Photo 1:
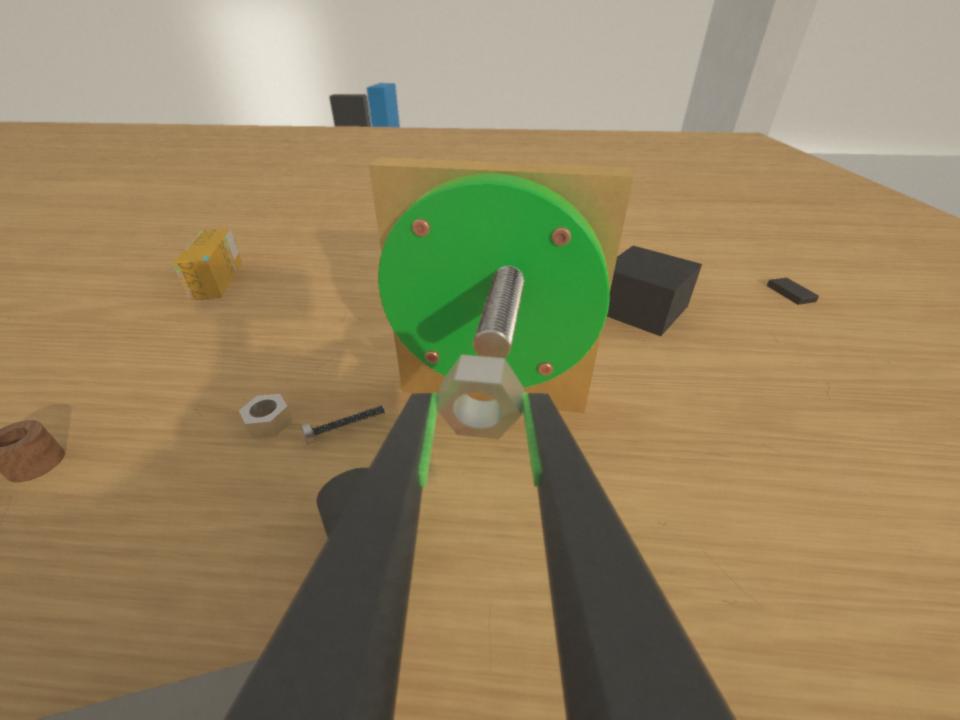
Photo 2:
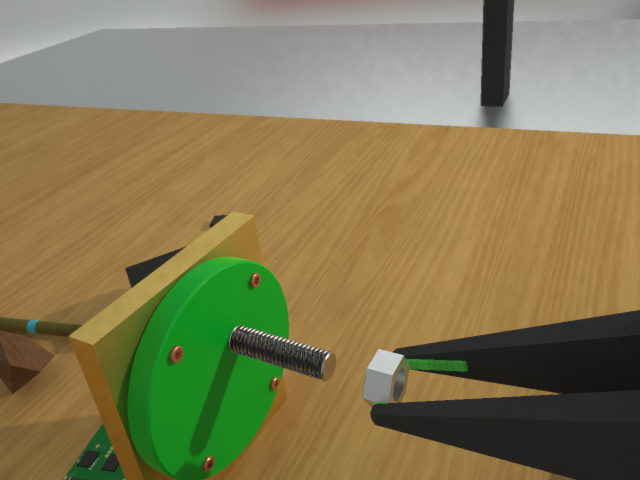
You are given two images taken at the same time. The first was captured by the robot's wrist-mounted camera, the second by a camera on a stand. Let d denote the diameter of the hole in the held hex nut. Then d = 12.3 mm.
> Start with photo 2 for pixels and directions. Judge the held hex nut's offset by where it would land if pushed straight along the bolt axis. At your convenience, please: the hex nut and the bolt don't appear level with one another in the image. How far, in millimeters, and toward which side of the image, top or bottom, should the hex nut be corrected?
Toward the bottom, 1 mm

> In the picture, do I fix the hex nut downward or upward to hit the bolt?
Fix it downward in the picture.

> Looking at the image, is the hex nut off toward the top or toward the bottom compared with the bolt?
It's off toward the top of the image.
